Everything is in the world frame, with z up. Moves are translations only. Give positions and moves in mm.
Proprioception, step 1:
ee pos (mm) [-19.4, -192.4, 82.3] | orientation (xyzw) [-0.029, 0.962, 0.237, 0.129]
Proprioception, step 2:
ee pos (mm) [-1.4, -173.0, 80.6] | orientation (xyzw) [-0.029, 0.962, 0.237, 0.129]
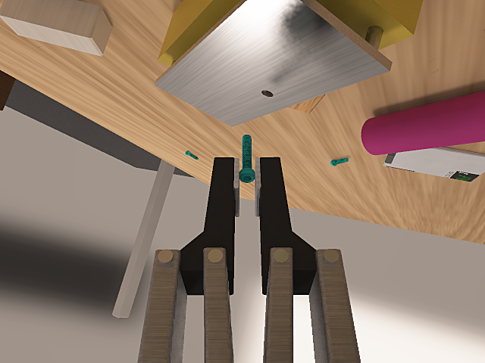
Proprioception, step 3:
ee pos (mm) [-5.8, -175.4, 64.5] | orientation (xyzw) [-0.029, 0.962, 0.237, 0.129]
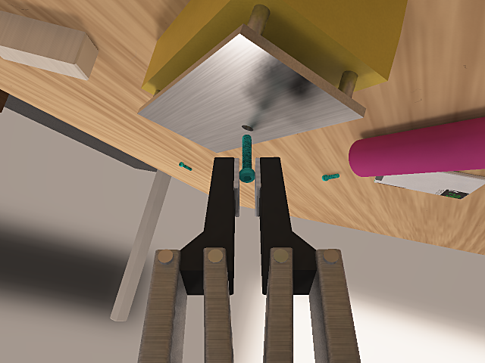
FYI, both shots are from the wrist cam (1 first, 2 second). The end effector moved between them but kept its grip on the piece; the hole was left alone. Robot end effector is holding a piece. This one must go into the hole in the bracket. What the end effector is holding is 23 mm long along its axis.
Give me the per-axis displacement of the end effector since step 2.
[-4.4, -2.4, -16.1]

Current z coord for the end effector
64.5 mm

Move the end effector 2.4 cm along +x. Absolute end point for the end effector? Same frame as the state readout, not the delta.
[18.2, -175.4, 64.5]
